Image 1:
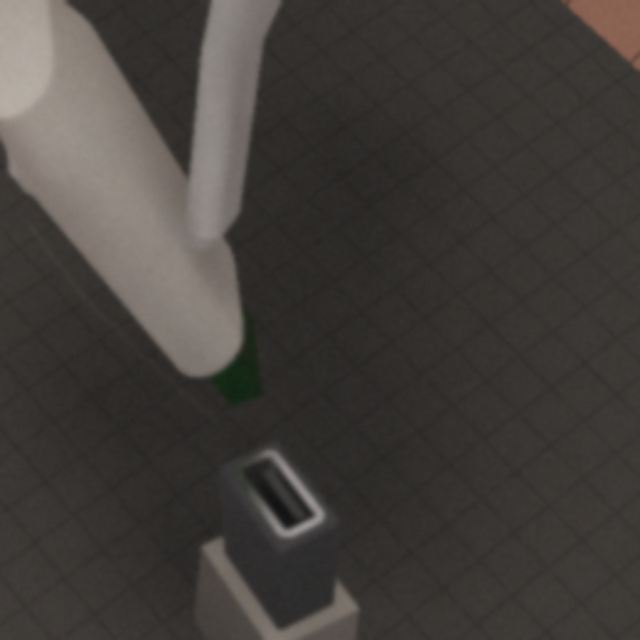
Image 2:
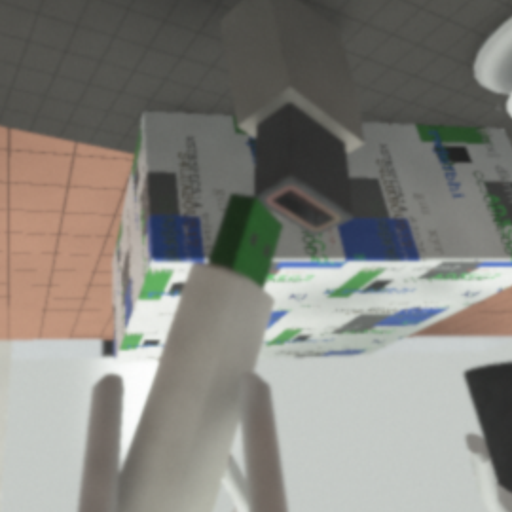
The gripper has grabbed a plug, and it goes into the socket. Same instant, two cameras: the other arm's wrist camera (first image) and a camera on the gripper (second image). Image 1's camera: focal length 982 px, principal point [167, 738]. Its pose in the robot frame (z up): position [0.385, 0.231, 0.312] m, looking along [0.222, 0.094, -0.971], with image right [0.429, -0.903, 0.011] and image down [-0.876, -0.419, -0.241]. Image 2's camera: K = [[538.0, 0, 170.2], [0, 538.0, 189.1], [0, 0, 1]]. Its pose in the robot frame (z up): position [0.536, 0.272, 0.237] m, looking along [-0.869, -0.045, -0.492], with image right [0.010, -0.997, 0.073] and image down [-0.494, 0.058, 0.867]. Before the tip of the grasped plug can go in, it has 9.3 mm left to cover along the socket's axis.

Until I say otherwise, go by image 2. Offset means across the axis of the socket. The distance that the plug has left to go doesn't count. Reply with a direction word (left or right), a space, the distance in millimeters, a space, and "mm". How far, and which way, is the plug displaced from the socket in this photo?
left 7.6 mm
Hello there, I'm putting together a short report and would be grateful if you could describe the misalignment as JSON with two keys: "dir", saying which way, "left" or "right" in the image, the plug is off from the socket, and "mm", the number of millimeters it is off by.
{"dir": "left", "mm": 7.6}
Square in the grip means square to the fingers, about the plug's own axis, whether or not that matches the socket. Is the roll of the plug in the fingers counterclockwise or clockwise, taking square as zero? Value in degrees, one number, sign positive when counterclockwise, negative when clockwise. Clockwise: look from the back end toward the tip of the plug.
31
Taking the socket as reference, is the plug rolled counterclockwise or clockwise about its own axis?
clockwise
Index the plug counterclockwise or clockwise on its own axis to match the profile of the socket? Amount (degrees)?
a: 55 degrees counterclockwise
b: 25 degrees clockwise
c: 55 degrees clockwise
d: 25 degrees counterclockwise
d
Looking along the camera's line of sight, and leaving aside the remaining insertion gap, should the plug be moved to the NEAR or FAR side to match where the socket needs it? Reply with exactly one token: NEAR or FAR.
FAR
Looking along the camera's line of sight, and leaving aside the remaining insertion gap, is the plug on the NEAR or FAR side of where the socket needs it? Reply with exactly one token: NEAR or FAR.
NEAR
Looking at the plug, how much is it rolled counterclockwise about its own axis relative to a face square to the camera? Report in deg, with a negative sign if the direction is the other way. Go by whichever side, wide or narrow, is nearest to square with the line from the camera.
28
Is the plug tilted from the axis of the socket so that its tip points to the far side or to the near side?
near side
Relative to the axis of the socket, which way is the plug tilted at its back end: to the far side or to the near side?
far side
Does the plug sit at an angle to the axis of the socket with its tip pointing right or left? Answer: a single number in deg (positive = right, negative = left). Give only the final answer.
16
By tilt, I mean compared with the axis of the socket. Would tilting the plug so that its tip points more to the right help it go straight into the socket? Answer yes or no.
no
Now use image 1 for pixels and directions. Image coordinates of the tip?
[242, 362]
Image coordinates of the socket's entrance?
[278, 493]
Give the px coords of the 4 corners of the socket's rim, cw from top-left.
[239, 470], [270, 455], [317, 516], [285, 532]
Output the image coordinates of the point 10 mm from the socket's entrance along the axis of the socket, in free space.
[277, 439]
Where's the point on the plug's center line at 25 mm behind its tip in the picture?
[156, 242]
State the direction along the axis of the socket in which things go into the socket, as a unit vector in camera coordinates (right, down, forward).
[0.10, 0.44, 0.89]
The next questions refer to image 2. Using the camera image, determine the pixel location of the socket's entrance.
[303, 209]
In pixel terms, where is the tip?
[258, 209]
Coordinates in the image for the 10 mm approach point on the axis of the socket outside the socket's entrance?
[305, 255]
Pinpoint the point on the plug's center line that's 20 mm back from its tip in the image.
[219, 332]
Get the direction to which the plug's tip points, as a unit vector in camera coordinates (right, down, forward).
[0.33, -0.91, 0.26]
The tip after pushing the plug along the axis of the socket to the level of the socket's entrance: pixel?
[259, 164]
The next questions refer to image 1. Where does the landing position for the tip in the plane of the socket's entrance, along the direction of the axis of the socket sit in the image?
[244, 414]
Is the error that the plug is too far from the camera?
Yes
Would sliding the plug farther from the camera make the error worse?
Yes
